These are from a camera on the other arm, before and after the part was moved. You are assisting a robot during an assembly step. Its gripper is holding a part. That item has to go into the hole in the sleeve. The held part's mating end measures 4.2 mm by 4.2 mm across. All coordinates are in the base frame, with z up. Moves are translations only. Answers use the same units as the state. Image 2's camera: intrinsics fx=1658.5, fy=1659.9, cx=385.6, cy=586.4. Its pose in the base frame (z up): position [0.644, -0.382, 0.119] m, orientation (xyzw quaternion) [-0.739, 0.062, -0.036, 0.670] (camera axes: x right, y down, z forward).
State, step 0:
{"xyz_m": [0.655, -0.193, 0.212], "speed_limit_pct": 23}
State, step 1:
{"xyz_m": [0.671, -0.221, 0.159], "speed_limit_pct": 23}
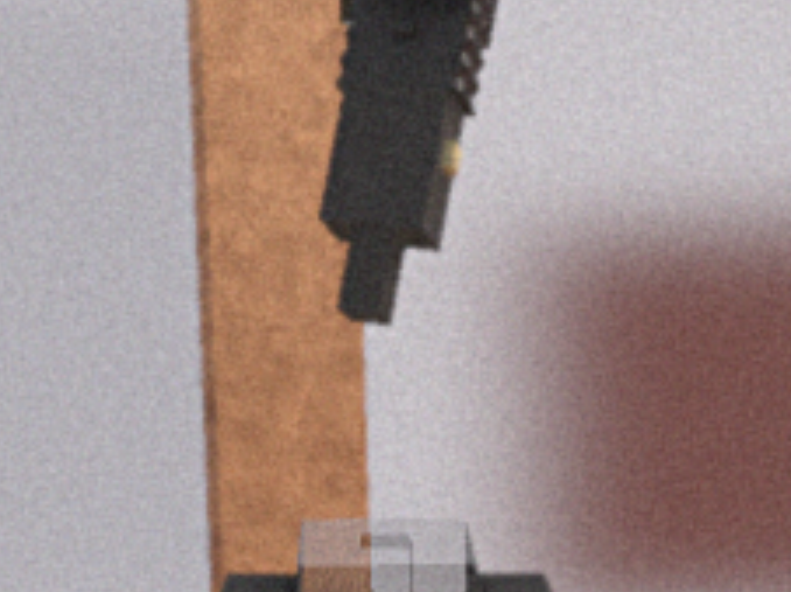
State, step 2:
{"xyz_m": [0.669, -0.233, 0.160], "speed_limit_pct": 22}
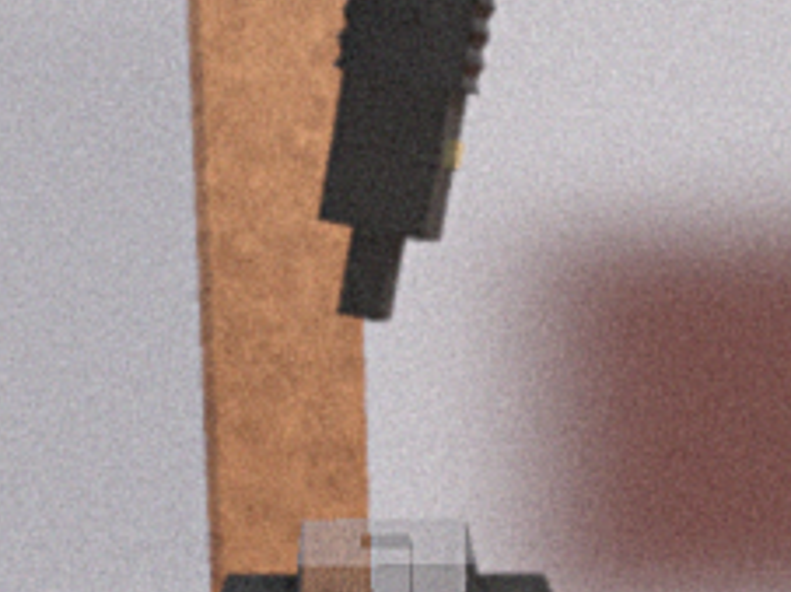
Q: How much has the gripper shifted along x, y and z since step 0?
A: [0.014, -0.040, -0.052]
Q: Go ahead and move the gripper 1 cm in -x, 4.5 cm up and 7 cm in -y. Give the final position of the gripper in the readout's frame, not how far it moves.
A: [0.659, -0.303, 0.205]
